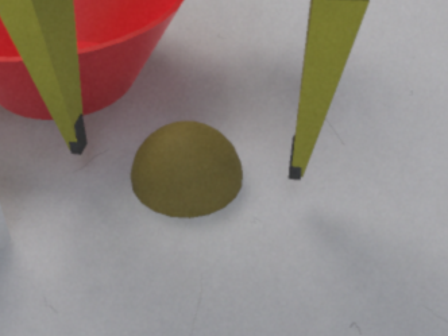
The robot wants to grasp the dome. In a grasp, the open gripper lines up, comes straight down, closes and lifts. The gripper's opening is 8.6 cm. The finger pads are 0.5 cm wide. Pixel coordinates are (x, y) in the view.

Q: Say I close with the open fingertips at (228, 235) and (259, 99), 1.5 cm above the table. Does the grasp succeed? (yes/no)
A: no
